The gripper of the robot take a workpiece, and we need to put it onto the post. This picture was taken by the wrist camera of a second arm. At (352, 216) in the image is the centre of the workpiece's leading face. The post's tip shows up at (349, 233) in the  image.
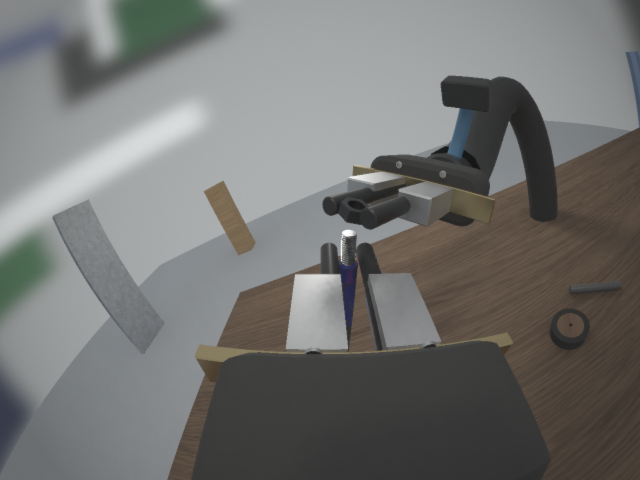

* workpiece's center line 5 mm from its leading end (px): (355, 208)
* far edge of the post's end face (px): (349, 230)
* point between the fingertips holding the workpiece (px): (346, 212)
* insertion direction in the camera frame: [0.00, 0.89, 0.45]
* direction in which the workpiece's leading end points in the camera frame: [-0.19, 0.77, 0.61]
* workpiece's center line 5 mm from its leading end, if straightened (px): (353, 207)
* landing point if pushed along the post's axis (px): (351, 236)
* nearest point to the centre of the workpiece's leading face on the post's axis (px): (350, 214)
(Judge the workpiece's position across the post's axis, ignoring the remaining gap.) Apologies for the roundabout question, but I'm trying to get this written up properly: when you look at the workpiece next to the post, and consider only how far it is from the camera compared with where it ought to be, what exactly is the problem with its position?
It's too close to the camera
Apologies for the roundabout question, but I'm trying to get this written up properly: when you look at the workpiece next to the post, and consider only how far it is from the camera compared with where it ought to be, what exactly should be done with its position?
Move it farther from the camera
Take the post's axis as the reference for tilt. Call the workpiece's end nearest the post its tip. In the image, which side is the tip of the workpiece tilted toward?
Left
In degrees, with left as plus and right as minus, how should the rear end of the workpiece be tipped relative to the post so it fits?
+12°
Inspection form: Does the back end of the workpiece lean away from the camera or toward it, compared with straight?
The back end leans 10° toward the camera.
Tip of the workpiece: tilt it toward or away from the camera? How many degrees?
Toward, 10°
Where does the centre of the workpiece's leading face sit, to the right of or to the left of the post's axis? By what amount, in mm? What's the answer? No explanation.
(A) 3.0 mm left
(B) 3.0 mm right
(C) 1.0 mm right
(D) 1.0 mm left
C
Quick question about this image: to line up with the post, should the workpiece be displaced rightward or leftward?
It should be displaced leftward.
